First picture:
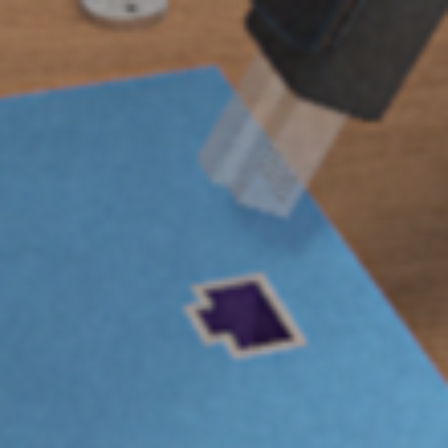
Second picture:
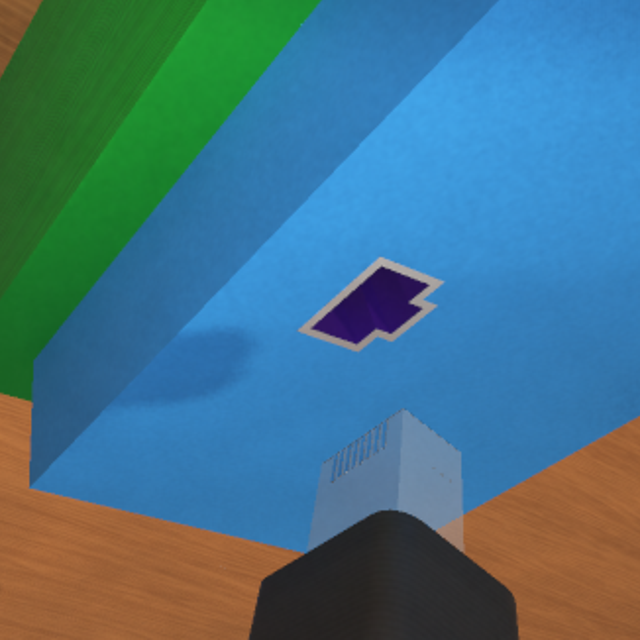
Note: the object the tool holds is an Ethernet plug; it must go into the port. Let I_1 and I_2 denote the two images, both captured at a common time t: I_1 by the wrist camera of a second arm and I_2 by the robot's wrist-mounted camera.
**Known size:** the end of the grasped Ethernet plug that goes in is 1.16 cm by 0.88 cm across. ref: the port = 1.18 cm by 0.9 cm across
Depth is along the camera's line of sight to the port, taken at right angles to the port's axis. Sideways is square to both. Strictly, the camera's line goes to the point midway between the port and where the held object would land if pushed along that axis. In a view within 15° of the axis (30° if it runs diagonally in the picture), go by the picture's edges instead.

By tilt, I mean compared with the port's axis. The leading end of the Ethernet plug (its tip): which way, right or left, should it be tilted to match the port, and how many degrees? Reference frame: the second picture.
Left, 16°
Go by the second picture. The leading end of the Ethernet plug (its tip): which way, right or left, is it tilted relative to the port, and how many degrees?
Right, 16°
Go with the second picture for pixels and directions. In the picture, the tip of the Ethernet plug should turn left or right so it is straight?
left
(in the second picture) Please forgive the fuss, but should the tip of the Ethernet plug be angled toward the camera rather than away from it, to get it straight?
Yes
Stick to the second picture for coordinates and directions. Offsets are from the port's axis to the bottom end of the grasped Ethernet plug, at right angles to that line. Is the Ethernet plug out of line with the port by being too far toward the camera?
No
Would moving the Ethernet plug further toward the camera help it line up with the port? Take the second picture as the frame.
Yes
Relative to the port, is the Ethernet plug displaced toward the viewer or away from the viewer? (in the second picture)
Away from the viewer
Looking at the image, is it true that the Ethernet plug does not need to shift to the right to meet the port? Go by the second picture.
No
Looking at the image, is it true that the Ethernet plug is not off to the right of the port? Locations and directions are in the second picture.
Yes
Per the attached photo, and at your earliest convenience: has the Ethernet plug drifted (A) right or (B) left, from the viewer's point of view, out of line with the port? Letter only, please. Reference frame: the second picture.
B
